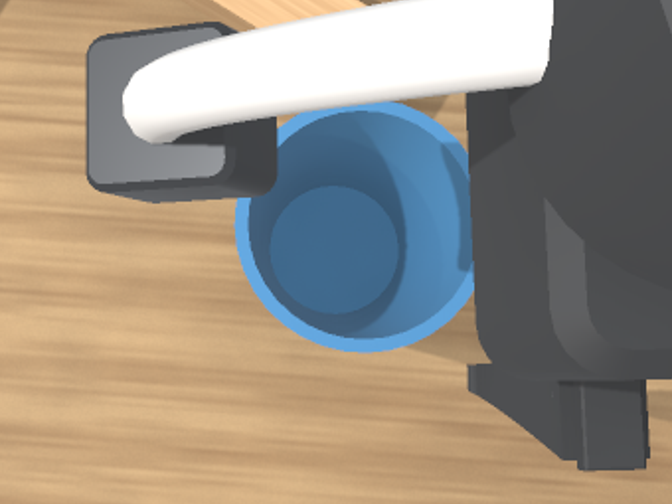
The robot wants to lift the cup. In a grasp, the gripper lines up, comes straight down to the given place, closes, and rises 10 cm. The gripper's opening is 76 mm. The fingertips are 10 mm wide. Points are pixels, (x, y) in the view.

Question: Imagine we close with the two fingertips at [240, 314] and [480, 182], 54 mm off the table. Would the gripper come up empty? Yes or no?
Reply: No
